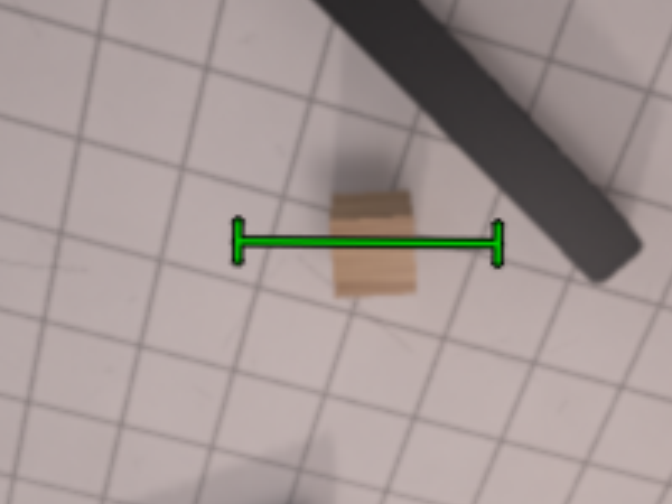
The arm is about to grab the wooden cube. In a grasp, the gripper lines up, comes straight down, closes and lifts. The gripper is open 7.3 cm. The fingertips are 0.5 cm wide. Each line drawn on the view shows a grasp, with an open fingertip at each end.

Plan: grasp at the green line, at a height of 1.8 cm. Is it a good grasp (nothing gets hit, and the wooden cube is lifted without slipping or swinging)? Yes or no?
Yes
